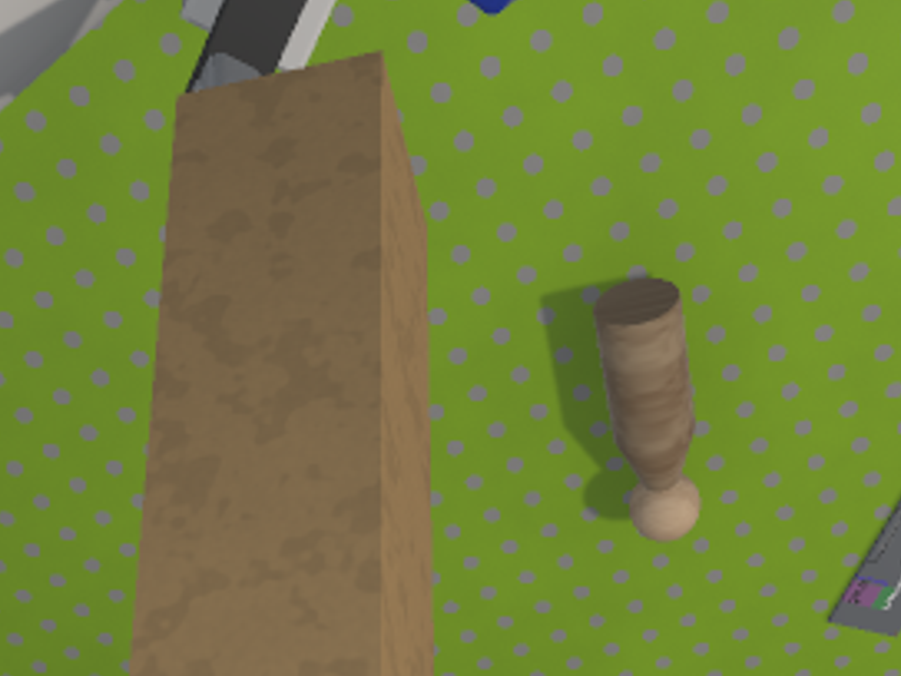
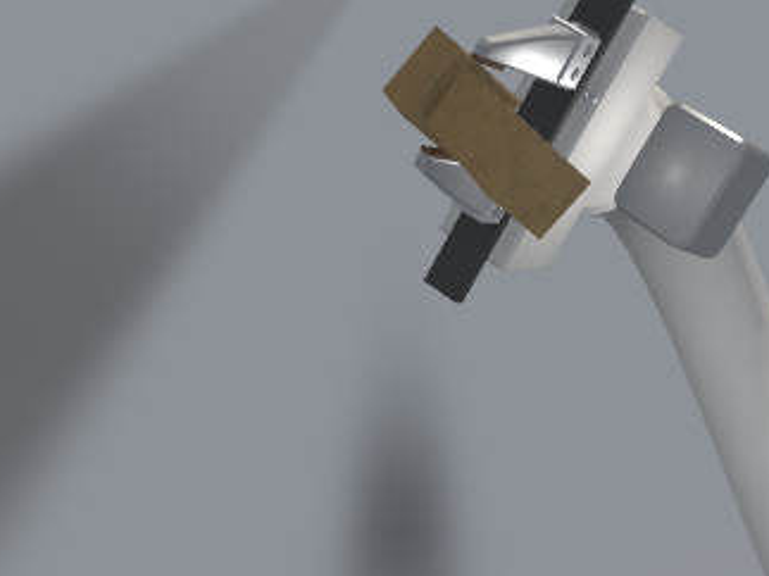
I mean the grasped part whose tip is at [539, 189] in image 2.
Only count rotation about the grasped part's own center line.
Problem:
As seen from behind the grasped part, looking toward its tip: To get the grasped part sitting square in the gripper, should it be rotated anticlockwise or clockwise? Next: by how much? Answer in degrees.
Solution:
13° clockwise

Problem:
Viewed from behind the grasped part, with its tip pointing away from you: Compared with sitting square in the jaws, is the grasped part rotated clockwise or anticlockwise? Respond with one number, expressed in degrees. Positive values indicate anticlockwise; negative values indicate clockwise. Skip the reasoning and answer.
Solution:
13

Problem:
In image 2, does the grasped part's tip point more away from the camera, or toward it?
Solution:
toward

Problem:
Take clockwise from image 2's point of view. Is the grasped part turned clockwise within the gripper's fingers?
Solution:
yes
